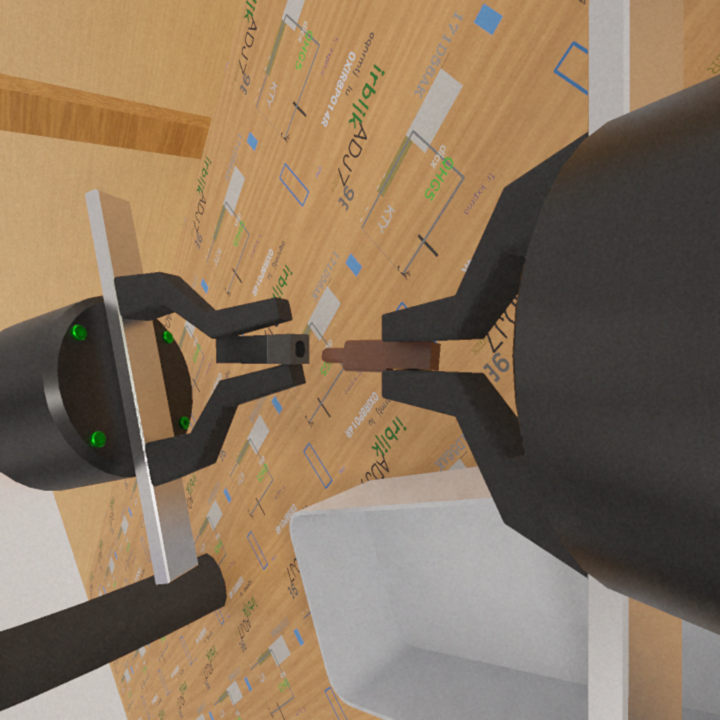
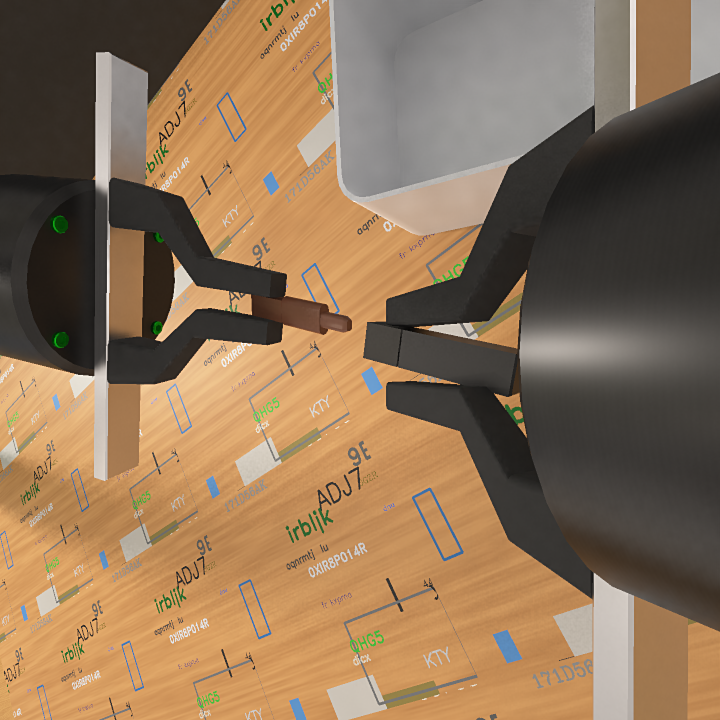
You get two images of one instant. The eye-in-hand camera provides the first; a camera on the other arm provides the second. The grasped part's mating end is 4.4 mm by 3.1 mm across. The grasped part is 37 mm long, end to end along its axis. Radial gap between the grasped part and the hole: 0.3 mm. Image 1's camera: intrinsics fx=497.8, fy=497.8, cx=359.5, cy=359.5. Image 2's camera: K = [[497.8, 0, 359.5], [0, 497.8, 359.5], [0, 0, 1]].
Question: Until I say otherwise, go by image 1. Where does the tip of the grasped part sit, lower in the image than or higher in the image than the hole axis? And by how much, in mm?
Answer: 1.9 mm lower
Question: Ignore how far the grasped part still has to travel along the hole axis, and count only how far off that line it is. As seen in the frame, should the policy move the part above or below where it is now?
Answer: Above
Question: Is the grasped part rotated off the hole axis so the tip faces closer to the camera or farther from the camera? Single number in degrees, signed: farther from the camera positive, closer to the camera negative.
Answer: 1
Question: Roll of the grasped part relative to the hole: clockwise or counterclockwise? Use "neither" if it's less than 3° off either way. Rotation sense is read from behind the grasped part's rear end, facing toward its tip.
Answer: Clockwise
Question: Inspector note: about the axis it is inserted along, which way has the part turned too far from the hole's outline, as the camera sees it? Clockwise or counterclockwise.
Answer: clockwise
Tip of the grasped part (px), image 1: [324, 355]
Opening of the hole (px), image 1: [300, 349]
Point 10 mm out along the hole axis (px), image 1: [324, 348]
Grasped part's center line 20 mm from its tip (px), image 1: [378, 355]
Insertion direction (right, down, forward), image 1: [-0.76, 0.00, 0.65]
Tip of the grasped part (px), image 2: [349, 325]
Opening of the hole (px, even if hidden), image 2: [374, 339]
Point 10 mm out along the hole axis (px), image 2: [344, 332]
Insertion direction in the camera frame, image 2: [0.77, 0.21, -0.60]
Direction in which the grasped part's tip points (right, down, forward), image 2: [0.78, 0.22, -0.59]
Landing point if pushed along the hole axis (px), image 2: [377, 331]
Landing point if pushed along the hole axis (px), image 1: [302, 355]
